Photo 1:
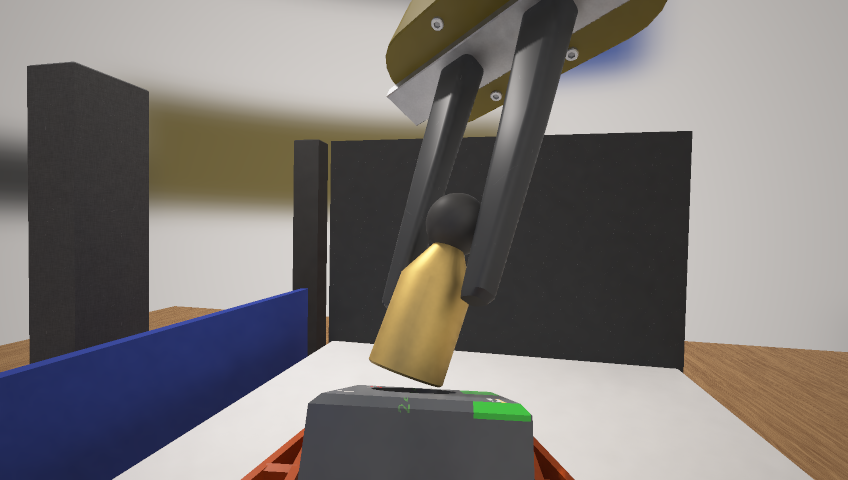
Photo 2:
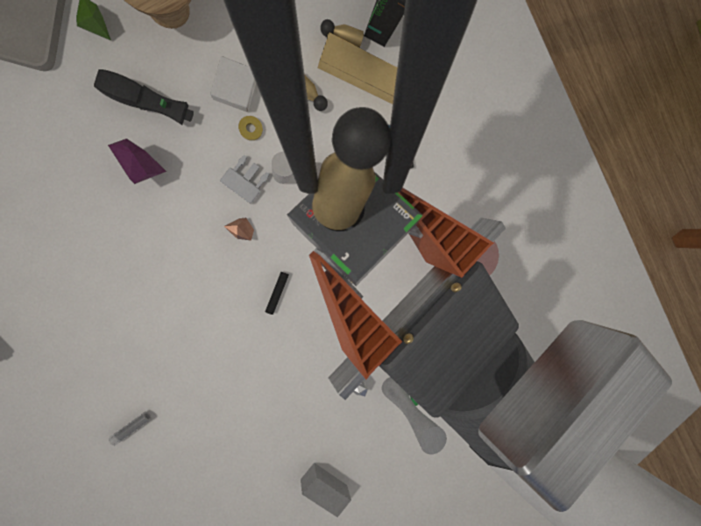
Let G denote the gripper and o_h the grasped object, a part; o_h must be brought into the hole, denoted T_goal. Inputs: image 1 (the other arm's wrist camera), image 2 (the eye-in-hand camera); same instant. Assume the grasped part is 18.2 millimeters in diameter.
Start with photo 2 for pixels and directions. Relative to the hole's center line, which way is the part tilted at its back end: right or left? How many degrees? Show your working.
Leading end at (335, 208)
30 mm back along its center line: (354, 159)
If it were straight, that would be at (331, 174)
The difference has a component of 24.4 px right
At about 3.38 px/mm, that's 24.4 / 3.38 = 7.2 mm
Its back end leans asin(7.2 / 30) = 14° that way, so its leading end points left
Answer: right, 14°
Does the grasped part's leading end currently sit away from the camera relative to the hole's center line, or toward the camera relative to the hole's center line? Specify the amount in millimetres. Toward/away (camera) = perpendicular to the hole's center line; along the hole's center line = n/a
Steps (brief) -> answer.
Photo 2: leading end at (335, 208), hole at (340, 207)
Photo 1: leading end at (404, 373), hole at (413, 390)
Let g be the gap along the axis, d the offset away from photo 2's camera, and s the offset to the right in photo 2
s ≈ -1.7 mm
In photo 2 it looks -0.3 mm out along the axis: 0.33 g + 0.94 d + 0.02 s = -0.3
In photo 1 it looks 3.4 mm out along the axis: 1.0 g + 0.04 d - 0.03 s = 3.4
Solving: g = 3.4 mm, d = -1.5 mm
Answer: toward, 1.5 mm
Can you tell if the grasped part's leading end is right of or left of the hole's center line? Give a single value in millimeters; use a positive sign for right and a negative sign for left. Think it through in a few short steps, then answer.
Leading end at (335, 208), hole at (340, 207)
Gap along the axis ≈ 3.4 mm
Pushed straight in, it lands at (336, 211)
Its miss has a component of 4.4 px left
Scale that way ≈ 2.57 px/mm
Offset = 4.4 / 2.57 = 1.7 mm
Answer: -1.7
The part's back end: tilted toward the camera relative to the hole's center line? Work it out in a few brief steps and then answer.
Leading end at (335, 208)
30 mm back along its center line: (354, 159)
If it were straight, that would be at (331, 174)
The difference has a component of 15.2 px away from the camera
At about 3.17 px/mm, that's 15.2 / 3.17 = 4.8 mm
Its back end leans asin(4.8 / 30) = 9° that way, so its leading end points toward the camera
Answer: no
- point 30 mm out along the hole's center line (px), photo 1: (421, 263)
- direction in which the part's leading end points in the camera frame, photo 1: [-0.33, 0.90, -0.27]
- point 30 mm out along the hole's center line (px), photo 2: (337, 174)
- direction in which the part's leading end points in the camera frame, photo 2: [-0.22, 0.35, 0.91]
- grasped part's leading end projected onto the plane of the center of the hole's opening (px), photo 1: (403, 389)
